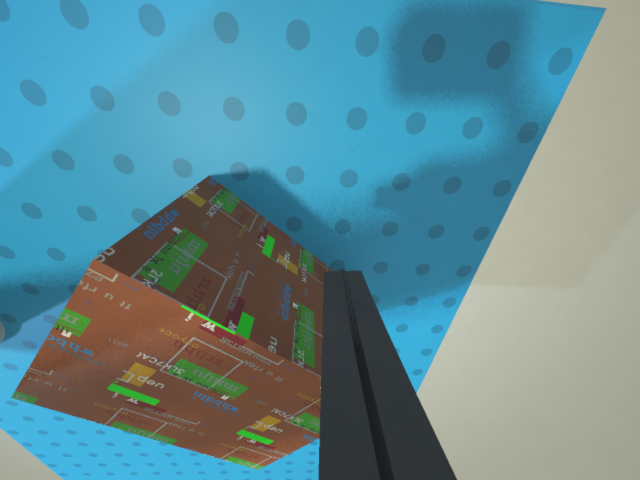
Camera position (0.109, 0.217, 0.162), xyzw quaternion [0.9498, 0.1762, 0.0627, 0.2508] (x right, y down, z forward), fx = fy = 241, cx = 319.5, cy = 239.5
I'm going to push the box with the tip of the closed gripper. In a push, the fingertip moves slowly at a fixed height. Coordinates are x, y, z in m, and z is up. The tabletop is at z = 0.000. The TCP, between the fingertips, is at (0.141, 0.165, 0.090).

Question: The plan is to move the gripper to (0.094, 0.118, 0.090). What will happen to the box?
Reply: It slides, and turns counterclockwise by about 15° (seen from above).

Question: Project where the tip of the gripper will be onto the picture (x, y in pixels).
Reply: (197, 333)

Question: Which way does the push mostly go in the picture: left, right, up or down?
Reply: left

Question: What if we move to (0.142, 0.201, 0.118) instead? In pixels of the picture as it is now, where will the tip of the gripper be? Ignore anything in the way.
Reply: (426, 242)

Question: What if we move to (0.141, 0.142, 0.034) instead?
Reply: (317, 250)
